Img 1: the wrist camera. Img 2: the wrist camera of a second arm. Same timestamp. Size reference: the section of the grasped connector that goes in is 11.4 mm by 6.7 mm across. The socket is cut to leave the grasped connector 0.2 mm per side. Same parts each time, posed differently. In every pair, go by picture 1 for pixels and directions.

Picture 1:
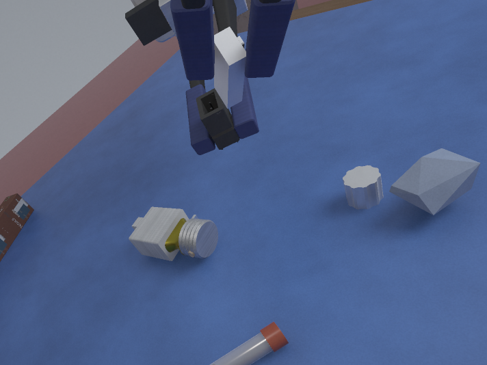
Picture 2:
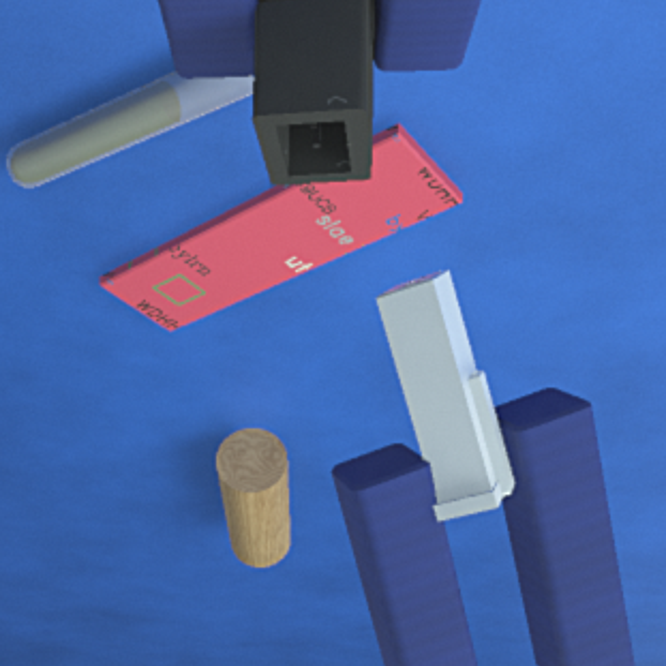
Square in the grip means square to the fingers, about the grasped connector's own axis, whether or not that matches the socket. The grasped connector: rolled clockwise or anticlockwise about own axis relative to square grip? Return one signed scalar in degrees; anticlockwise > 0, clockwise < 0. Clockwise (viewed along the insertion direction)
+30

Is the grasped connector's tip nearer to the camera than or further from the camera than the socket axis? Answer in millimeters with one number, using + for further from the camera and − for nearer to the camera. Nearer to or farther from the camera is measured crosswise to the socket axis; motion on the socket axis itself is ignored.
-15.3

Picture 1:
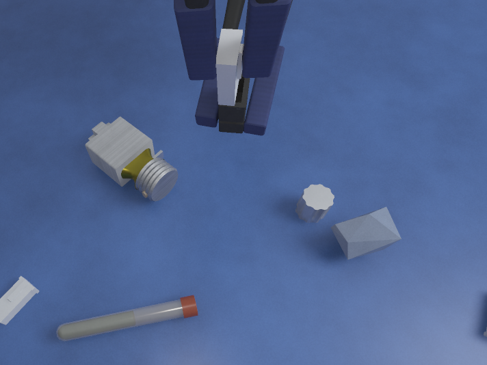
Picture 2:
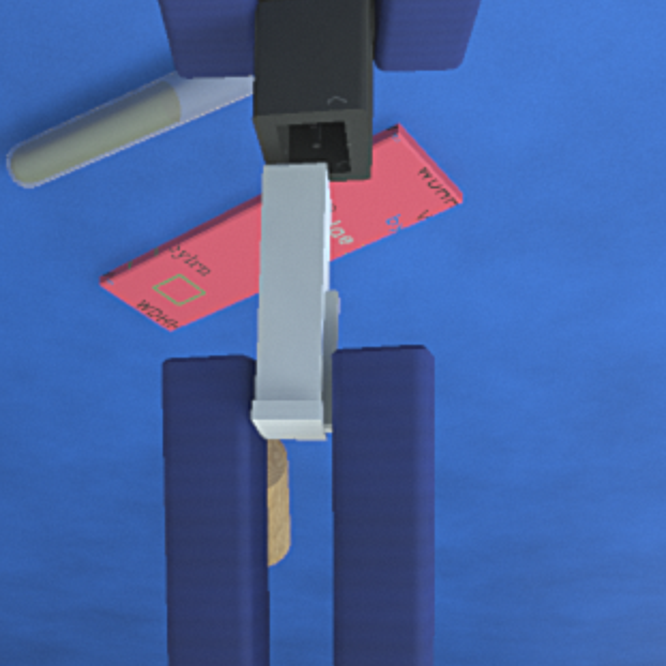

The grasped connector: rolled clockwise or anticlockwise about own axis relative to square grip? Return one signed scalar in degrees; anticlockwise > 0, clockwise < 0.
-8

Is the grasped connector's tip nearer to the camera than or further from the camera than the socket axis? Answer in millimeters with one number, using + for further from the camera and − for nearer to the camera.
-3.0
